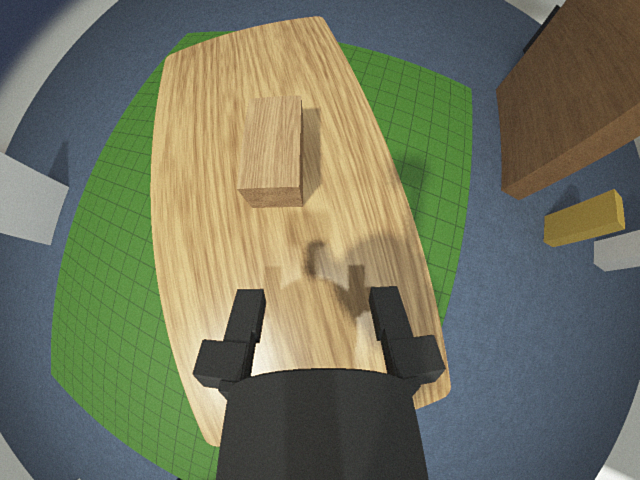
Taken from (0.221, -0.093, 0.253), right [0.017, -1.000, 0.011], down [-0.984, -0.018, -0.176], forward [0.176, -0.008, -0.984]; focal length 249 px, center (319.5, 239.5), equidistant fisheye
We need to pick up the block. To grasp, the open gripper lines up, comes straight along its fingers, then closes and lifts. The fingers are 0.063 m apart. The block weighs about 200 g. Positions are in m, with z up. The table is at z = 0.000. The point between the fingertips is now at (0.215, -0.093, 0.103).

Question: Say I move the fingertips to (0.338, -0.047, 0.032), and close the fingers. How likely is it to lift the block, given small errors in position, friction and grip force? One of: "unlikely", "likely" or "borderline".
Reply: likely
